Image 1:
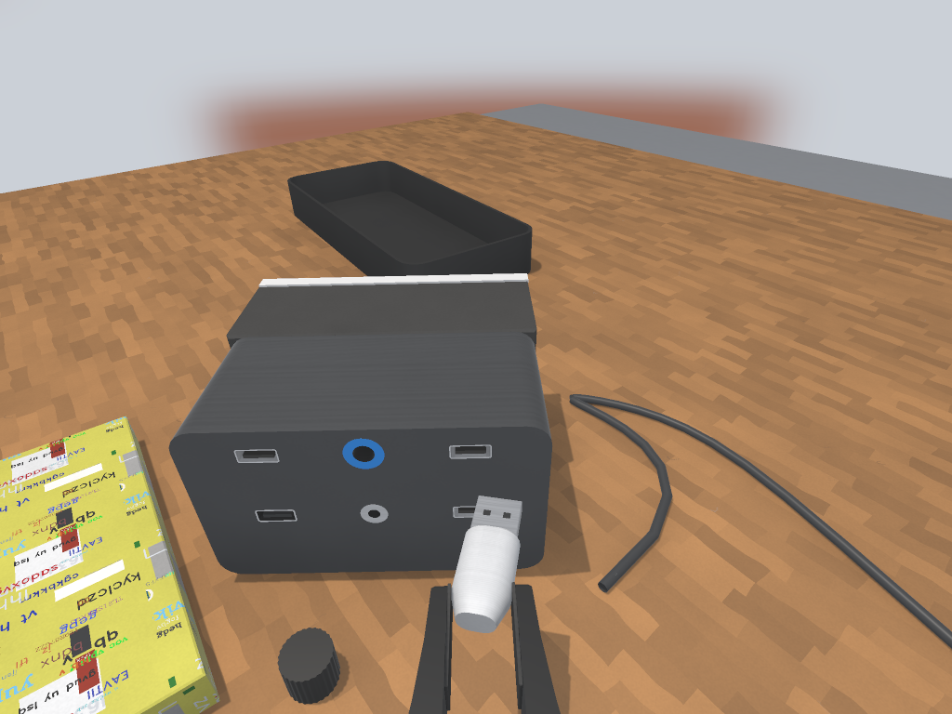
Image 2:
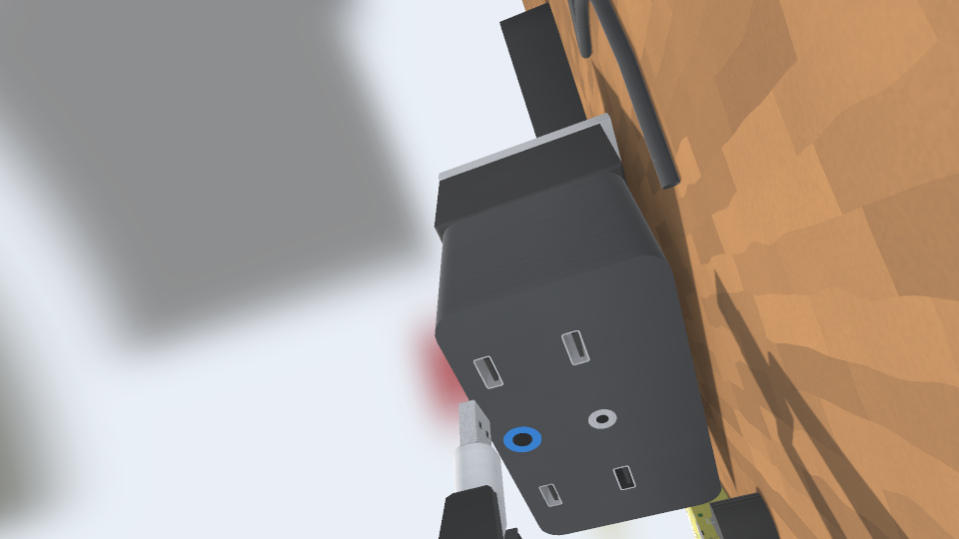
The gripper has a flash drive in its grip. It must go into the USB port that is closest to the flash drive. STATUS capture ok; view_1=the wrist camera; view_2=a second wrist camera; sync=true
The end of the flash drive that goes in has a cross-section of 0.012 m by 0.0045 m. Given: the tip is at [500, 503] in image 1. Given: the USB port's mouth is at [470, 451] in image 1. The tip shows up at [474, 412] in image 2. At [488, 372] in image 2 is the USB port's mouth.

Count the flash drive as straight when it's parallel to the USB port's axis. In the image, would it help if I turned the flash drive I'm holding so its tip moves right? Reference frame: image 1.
No

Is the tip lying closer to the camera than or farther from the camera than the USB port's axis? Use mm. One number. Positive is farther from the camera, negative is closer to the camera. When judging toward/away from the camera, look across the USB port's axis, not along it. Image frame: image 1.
-1.5

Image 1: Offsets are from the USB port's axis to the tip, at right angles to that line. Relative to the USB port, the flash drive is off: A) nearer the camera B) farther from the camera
A

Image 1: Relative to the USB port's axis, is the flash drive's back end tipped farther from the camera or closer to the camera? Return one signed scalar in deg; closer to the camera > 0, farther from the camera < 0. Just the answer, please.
1.3

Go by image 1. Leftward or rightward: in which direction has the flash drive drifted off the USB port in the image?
Rightward

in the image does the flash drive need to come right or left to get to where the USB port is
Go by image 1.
left
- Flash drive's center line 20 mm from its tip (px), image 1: [487, 565]
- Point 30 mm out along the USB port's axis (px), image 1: [470, 532]
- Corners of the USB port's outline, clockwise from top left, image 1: [450, 446], [490, 445], [490, 457], [450, 457]
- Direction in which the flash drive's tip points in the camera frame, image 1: [0.19, -0.53, 0.82]
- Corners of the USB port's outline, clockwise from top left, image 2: [474, 360], [488, 356], [502, 384], [488, 388]
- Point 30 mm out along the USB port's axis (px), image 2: [491, 454]
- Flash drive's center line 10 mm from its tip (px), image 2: [476, 447]
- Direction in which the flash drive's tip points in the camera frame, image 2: [-0.06, -0.71, 0.71]
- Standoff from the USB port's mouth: 22.0 mm
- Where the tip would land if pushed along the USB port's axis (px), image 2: [474, 355]
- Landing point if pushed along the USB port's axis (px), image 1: [496, 447]
